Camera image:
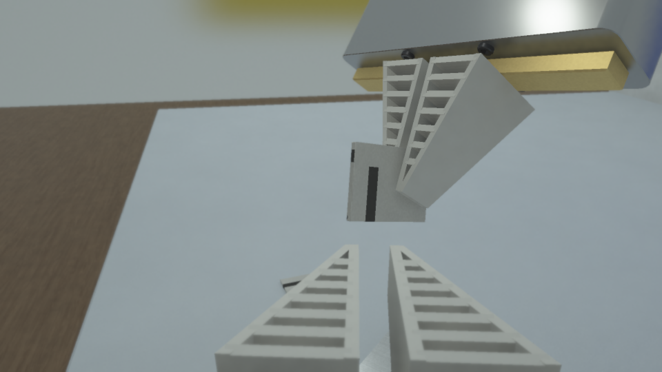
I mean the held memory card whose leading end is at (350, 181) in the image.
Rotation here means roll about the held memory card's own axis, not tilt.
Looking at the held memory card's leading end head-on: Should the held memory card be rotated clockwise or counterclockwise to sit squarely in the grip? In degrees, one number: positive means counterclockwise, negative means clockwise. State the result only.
-6
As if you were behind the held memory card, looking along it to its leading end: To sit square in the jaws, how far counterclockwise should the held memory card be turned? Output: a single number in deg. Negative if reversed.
6
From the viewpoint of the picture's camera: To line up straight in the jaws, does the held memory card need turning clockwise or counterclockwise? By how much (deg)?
Clockwise, 6°
